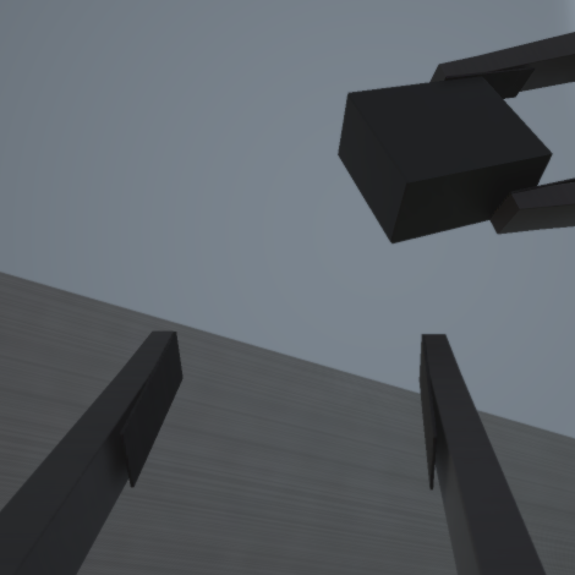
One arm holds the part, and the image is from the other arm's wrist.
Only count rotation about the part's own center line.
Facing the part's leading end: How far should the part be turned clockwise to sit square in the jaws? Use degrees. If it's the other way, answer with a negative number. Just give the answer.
13
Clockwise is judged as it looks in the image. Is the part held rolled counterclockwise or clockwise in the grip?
counterclockwise
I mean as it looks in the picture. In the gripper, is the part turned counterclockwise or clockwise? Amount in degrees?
counterclockwise, 13°
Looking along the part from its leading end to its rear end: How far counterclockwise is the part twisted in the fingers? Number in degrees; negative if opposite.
13
